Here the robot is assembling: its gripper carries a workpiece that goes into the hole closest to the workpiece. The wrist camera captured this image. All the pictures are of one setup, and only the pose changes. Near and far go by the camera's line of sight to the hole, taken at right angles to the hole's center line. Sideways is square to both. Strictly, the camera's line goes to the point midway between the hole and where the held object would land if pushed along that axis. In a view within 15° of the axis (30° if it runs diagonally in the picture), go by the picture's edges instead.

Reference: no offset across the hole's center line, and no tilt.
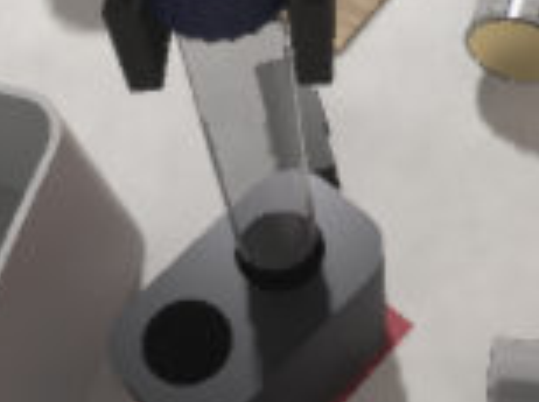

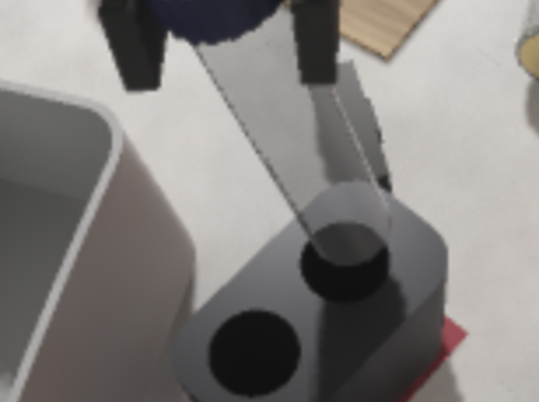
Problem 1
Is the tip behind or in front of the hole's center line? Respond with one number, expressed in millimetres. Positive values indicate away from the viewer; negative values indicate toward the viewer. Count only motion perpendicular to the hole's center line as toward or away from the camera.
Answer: 1.6
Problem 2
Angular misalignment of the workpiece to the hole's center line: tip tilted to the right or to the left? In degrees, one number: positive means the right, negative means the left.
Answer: 12
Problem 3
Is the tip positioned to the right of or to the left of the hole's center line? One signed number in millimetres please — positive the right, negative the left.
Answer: 2.5
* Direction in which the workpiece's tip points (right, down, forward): [0.14, 0.39, 0.91]

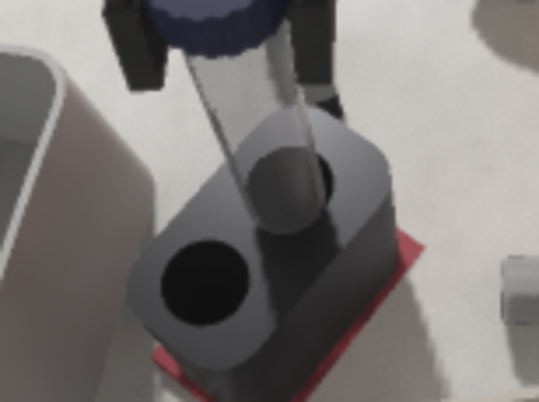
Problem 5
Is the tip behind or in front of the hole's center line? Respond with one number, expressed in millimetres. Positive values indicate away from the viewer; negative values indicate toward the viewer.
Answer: -5.5
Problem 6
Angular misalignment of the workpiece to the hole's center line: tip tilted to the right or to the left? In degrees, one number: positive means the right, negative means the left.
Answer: 0
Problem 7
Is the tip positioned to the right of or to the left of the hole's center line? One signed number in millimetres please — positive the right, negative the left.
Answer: -1.8
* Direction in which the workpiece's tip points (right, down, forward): [-0.06, 0.28, 0.96]
